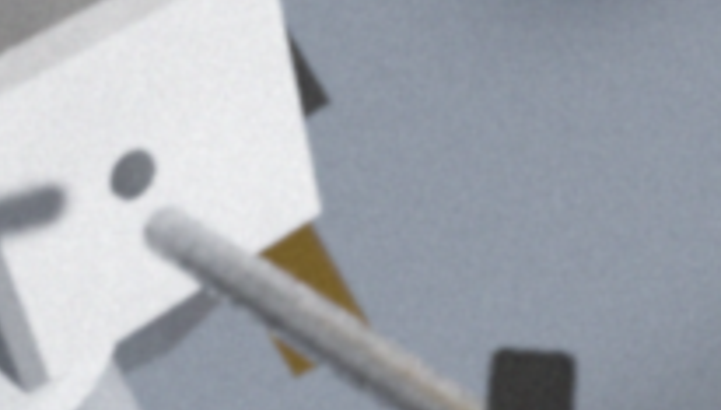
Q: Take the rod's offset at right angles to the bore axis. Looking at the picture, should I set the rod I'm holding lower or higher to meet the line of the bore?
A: higher
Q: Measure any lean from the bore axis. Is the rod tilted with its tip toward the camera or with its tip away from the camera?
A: It's tilted 1.6° with its tip away from the camera.
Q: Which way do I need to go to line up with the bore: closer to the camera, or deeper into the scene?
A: Deeper into the scene.
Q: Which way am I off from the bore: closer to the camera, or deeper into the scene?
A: Closer to the camera.
